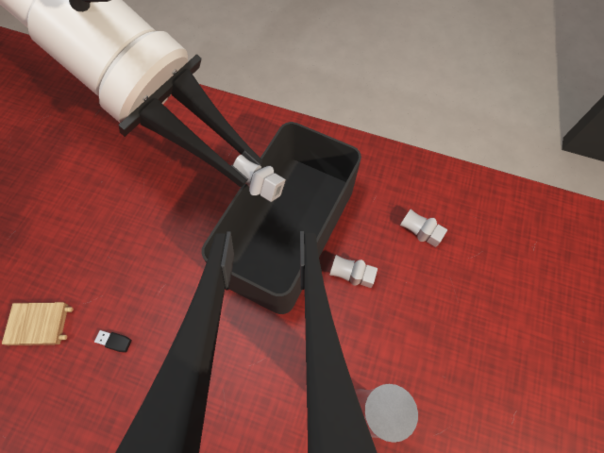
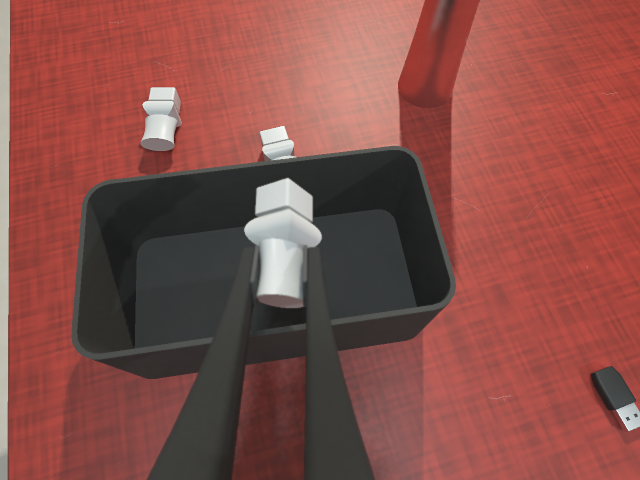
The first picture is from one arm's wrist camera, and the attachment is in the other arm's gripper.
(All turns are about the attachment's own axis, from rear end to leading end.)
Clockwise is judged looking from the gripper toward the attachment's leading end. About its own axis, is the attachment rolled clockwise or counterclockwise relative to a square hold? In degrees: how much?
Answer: Counterclockwise, 31 degrees
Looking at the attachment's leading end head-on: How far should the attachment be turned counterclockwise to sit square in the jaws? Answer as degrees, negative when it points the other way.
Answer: +31
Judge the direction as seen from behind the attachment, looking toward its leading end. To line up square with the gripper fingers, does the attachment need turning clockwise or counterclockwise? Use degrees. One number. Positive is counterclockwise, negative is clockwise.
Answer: -31
